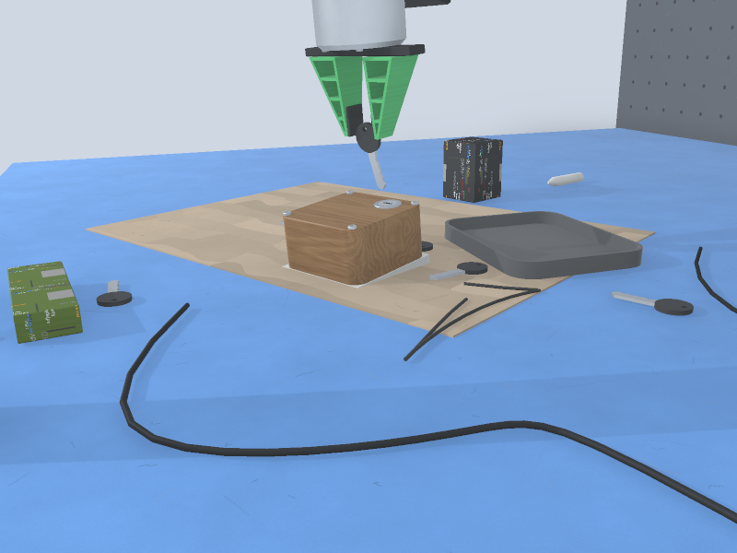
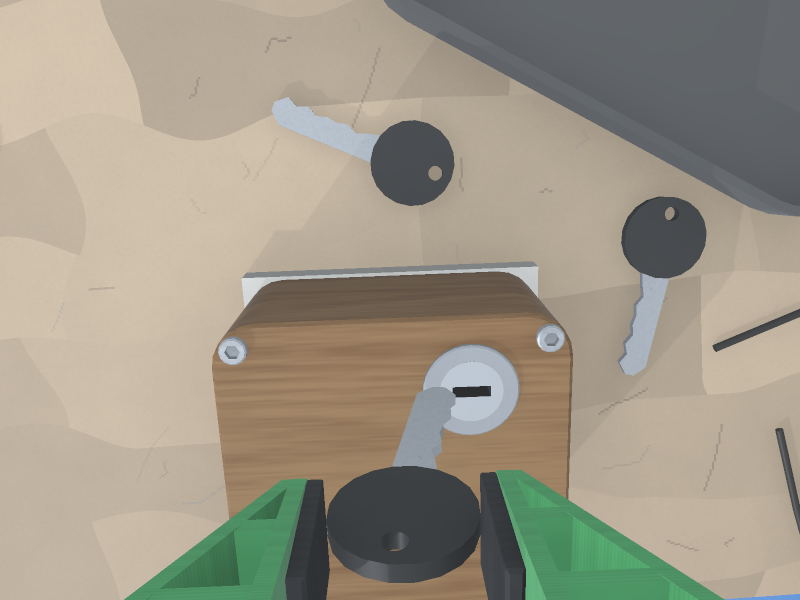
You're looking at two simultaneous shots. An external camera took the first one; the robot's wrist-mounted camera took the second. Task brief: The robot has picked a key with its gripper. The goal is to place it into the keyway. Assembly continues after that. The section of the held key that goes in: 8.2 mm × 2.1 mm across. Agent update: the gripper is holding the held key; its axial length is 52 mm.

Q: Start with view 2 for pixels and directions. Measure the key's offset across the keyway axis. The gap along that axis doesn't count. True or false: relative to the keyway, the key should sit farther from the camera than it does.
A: True

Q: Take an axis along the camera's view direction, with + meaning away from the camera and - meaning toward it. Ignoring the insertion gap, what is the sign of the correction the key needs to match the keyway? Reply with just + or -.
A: +

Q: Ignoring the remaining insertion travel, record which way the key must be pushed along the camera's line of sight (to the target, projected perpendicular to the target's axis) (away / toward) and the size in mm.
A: Away, 5.9 mm

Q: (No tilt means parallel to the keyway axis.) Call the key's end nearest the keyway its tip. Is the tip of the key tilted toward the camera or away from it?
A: toward

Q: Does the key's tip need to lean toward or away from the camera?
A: It needs to lean away from the camera.

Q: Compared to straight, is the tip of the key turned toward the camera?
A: Yes

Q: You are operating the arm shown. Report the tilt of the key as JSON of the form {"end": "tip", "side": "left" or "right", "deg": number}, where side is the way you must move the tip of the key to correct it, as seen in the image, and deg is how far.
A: {"end": "tip", "side": "left", "deg": 13}

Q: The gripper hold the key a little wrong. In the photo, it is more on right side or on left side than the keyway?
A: Left side

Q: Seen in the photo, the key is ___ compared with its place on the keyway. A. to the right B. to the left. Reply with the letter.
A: B

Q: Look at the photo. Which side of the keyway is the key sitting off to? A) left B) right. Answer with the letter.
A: A
